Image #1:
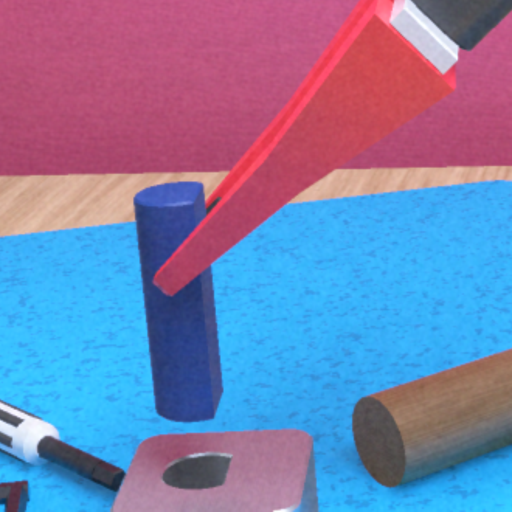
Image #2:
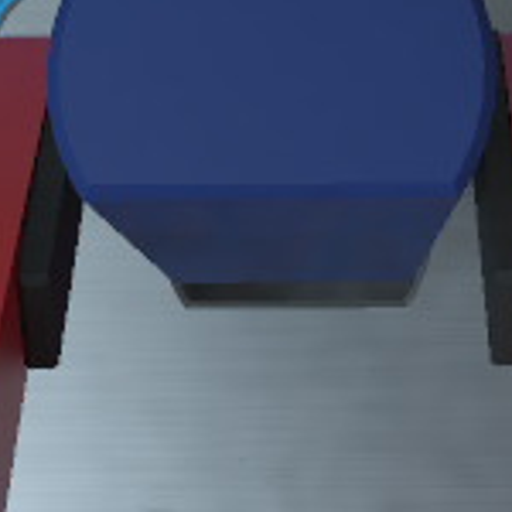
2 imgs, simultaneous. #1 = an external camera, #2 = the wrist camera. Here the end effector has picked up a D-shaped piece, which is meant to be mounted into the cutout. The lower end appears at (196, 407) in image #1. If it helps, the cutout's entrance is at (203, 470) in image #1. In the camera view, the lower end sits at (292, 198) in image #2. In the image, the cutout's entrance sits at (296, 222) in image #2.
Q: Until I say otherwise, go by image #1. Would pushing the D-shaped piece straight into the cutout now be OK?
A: Yes. It's lined up and straight, so push it straight in.
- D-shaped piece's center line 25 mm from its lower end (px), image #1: (188, 325)
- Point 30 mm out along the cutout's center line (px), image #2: (289, 185)
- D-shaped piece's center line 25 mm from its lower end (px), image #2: (286, 160)
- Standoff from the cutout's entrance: 19.7 mm
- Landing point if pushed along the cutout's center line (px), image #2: (297, 220)
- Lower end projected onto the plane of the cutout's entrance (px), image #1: (202, 470)

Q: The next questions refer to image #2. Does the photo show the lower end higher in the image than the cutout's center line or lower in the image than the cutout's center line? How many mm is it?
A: 0.1 mm higher
